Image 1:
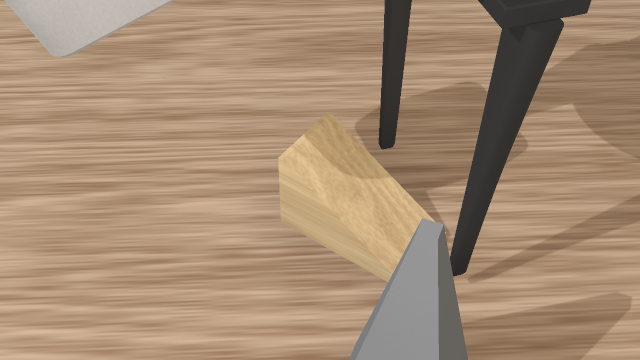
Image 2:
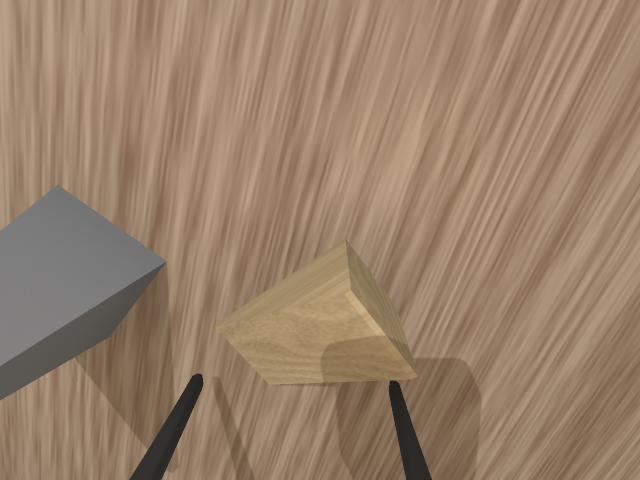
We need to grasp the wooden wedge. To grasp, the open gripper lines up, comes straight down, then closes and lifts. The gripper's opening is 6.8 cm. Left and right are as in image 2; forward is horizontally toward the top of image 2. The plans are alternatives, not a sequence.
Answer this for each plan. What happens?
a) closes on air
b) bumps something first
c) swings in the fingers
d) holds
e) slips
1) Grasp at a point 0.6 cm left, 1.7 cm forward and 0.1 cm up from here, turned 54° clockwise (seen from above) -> d
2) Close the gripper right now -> e
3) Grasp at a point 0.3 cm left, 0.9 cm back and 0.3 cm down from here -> a
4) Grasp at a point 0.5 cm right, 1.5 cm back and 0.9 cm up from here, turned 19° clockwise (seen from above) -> a
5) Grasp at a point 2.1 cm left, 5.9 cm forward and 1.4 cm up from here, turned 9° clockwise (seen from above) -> b
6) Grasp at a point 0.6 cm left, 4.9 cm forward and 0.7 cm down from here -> e
